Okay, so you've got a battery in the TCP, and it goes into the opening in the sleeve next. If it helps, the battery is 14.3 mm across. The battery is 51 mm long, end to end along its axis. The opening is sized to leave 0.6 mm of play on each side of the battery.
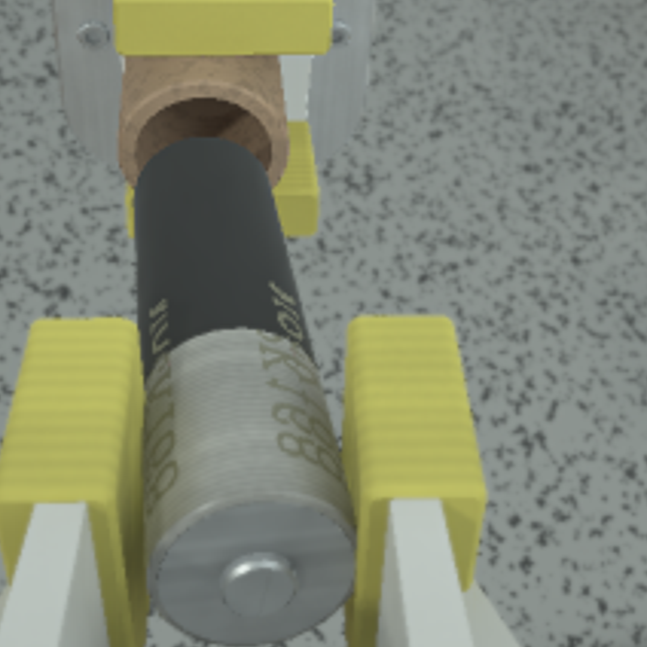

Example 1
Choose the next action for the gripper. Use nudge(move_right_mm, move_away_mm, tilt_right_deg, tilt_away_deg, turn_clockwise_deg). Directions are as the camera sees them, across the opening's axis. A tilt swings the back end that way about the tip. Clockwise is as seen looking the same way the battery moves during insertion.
nudge(0.2, 3.0, -4, 10, 0)
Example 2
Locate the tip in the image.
[202, 196]
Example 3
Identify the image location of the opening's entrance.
[203, 154]
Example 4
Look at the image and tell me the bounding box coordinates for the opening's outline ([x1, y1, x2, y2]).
[135, 97, 271, 206]
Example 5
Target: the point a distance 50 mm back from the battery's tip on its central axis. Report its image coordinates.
[257, 576]
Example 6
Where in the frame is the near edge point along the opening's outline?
[202, 97]
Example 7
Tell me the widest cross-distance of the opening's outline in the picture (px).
137 px
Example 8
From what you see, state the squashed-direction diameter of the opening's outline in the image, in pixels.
108 px
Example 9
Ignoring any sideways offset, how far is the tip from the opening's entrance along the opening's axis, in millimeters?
11.2 mm
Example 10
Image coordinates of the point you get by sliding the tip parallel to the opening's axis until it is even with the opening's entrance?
[201, 133]
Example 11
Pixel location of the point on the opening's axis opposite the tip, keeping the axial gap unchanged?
[205, 218]
